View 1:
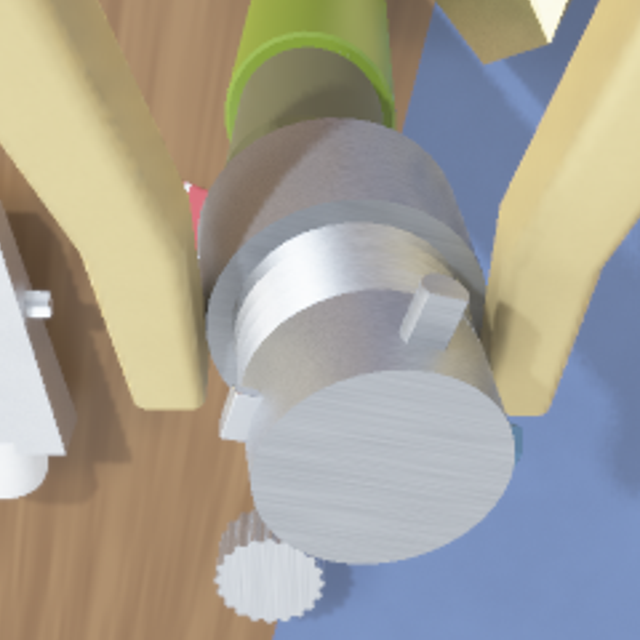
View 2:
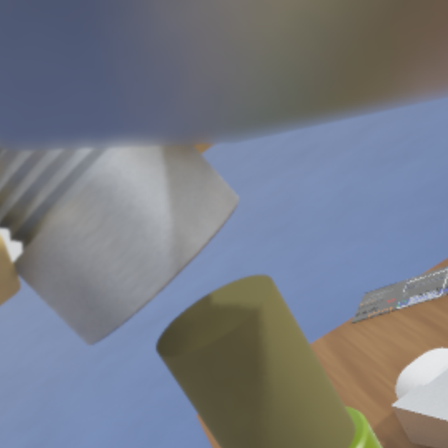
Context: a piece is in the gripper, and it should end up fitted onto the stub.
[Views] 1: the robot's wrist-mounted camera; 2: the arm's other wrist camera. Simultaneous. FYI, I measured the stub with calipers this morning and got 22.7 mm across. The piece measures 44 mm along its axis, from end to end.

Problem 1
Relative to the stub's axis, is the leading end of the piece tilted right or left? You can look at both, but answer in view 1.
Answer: Left
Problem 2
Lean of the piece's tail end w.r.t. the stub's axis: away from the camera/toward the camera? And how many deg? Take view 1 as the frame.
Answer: Away, 9°
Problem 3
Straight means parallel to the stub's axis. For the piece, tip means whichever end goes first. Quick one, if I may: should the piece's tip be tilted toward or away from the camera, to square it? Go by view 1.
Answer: Away
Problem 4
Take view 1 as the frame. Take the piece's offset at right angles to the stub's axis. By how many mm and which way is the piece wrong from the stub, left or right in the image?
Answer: 4 mm right
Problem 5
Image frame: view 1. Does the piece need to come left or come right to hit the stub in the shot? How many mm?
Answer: Left, 4 mm
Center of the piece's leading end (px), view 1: x=329, y=238
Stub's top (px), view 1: x=304, y=198
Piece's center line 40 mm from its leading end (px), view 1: x=378, y=448
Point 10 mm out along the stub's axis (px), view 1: x=302, y=228
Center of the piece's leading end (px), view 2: x=160, y=273
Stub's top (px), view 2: x=212, y=314
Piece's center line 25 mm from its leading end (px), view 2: x=53, y=158
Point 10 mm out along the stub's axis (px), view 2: x=182, y=266
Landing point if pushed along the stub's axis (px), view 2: x=194, y=326
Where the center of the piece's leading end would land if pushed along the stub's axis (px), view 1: x=330, y=205
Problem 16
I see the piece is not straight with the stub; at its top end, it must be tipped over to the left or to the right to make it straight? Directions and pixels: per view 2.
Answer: It must be tipped to the right.
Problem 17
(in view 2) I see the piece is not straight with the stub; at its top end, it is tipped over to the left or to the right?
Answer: It is tipped to the left.
